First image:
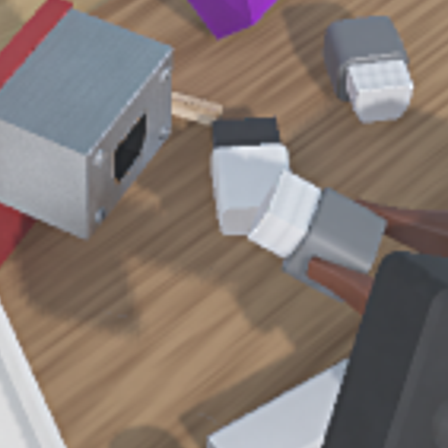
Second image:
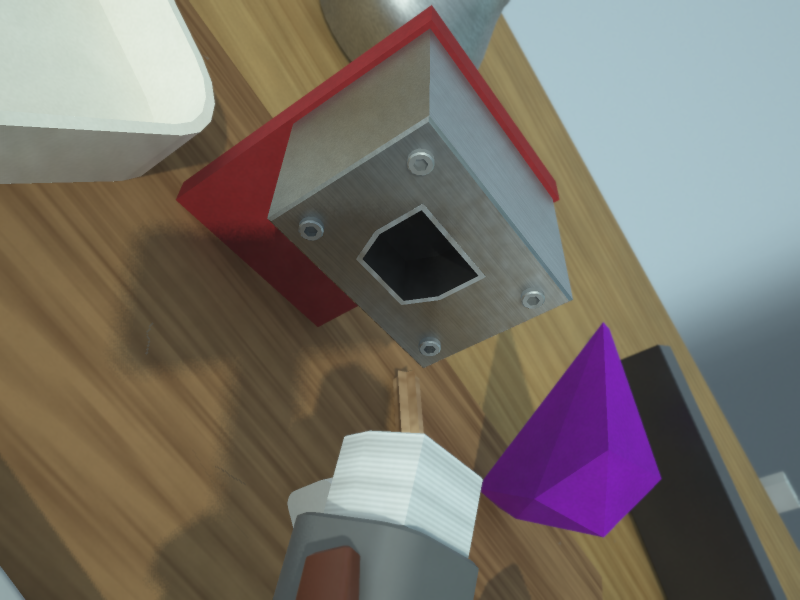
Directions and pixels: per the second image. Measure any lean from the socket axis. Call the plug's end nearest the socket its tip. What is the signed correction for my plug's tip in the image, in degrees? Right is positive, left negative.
-11.3°

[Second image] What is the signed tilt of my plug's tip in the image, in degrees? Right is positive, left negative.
11.3°

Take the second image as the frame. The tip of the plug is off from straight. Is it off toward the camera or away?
toward

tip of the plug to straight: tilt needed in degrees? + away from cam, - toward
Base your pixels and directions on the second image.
+20.0°
